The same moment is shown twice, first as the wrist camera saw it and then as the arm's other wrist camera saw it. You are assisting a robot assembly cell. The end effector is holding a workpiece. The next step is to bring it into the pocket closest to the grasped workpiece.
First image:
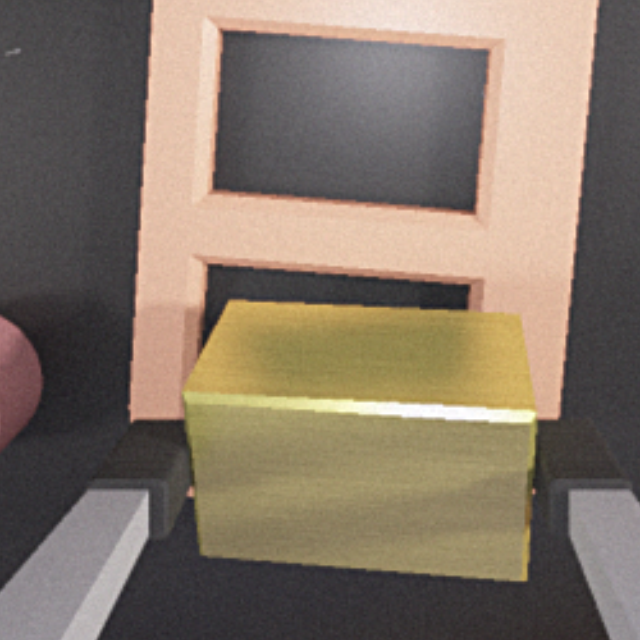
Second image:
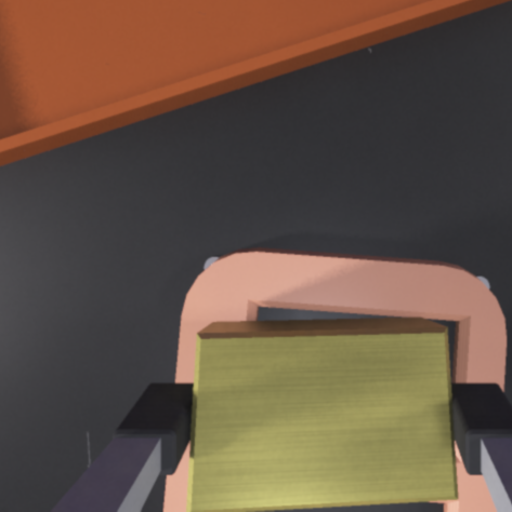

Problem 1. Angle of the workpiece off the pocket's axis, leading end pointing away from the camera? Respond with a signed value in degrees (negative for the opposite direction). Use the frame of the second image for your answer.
13
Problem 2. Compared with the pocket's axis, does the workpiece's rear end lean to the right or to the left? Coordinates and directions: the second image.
right
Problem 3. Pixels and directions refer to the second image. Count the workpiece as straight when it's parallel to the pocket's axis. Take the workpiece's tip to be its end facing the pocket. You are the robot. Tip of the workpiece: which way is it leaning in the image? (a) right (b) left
b
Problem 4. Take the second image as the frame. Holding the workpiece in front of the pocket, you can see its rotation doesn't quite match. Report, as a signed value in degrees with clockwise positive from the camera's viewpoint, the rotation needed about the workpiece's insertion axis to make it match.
+4 degrees
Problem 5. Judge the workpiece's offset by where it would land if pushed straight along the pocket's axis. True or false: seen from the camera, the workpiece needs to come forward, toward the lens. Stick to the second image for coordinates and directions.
False
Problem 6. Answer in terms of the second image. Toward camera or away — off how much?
0.9 mm toward the camera.
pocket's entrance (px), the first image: x=329, y=359
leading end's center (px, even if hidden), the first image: x=374, y=377
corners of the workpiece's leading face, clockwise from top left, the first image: x=237, y=302, x=513, y=314, x=507, y=450, x=248, y=433
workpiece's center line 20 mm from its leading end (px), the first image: x=358, y=479
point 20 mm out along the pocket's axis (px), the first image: x=315, y=425
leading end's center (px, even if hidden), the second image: x=318, y=387
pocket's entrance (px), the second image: x=354, y=380
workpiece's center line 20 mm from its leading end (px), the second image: x=324, y=412
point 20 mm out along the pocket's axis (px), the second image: x=359, y=428
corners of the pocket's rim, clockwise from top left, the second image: x=255, y=308, x=461, y=323, x=453, y=453, x=244, y=438
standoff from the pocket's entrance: 0.48 cm
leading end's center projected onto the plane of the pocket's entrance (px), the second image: x=319, y=378
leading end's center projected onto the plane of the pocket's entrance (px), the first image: x=374, y=363
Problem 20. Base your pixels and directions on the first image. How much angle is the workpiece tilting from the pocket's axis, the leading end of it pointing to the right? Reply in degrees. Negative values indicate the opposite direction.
3
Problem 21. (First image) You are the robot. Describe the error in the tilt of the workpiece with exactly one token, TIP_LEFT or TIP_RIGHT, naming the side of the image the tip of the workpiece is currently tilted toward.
TIP_RIGHT
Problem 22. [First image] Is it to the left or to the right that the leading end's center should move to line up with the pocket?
left
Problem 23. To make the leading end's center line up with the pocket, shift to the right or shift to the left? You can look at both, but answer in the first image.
left
